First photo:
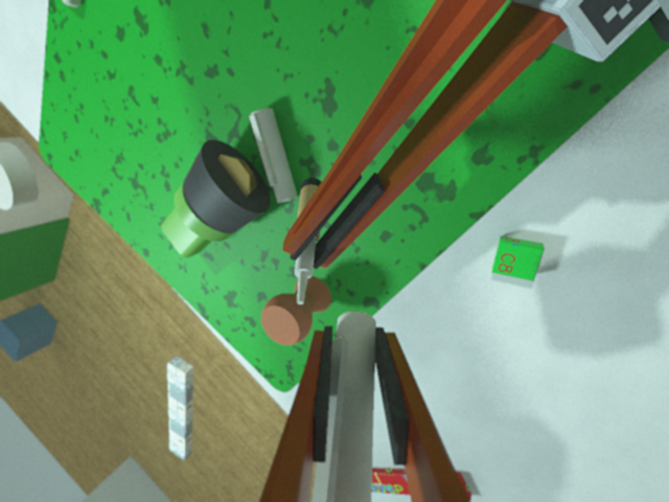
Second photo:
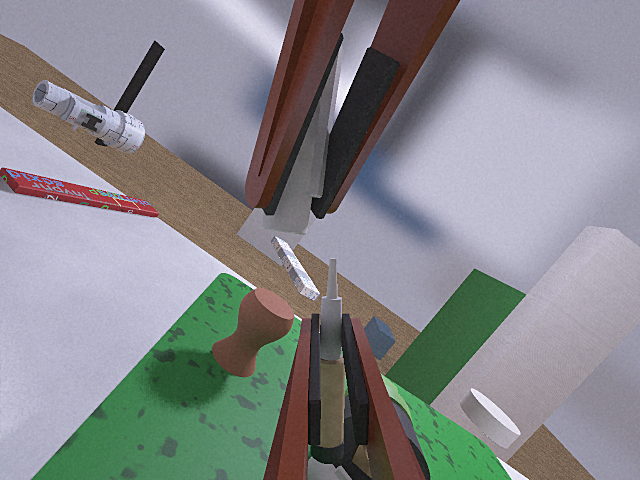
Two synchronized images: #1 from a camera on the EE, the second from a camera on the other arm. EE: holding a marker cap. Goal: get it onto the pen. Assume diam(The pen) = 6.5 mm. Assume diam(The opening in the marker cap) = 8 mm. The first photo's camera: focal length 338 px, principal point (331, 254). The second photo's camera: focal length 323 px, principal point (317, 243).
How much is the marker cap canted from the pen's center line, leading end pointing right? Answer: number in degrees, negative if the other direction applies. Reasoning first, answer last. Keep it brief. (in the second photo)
Leading end at (284, 231)
10 mm back along its center line: (289, 191)
If it were straight, that would be at (285, 190)
The difference has a component of 4.7 px right
At about 4.07 px/mm, that's 4.7 / 4.07 = 1.2 mm
Its back end leans asin(1.2 / 10) = 7° that way, so its leading end points left
Answer: -7

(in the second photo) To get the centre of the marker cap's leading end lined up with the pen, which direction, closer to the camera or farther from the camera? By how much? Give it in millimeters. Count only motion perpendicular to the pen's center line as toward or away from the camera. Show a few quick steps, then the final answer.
The second photo: leading end at (284, 231), pen at (333, 258)
The first photo: leading end at (356, 321), pen at (300, 302)
Let g be the gap along the axis, d the offset away from the second photo's camera, and s the offset to the right in the second photo
s ≈ -13.2 mm
In the second photo it looks 6.3 mm out along the axis: 1.0 g + 0.07 d + 0.01 s = 6.3
In the first photo it looks 17.0 mm across the axis (right is positive): -0.44 d - 0.9 s = 17.0
Solving: g = 7.2 mm, d = -11.6 mm
Answer: 11.6 mm farther

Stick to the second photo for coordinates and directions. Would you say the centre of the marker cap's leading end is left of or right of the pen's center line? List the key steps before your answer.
Leading end at (284, 231), pen at (333, 258)
Gap along the axis ≈ 7.3 mm
Pushed straight on, it lands at (283, 260)
Its miss has a component of 49.5 px left
Scale that way ≈ 3.75 px/mm
Offset = 49.5 / 3.75 = 13.2 mm
Answer: left
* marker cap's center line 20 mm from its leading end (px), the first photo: (351, 389)
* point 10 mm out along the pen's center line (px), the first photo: (297, 332)
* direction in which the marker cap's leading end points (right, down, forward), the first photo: [0.12, -0.71, 0.69]
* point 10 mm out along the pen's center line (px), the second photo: (334, 223)
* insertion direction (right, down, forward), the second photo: [-0.03, 1.00, 0.03]
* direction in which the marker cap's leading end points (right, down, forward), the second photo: [-0.15, 0.99, 0.05]
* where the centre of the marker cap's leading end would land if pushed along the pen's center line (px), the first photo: (356, 300)

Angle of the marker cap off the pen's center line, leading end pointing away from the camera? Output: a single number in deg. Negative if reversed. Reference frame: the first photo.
5

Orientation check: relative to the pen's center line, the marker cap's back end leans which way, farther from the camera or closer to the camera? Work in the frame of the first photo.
closer
